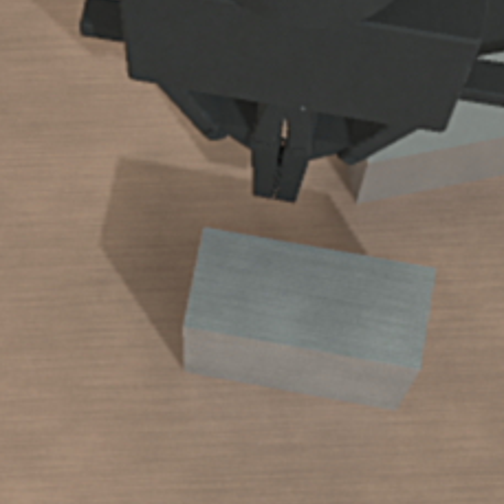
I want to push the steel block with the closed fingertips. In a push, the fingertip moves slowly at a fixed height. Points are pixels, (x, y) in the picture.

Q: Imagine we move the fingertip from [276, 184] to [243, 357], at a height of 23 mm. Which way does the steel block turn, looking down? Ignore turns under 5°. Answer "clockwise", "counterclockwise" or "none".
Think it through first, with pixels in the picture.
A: In the picture, it goes mostly down.
The center of mass is at [303, 322].
The push's line passes left of the center of mass.
Pushing down, left of the center of mass, turns it counterclockwise.
Answer: counterclockwise
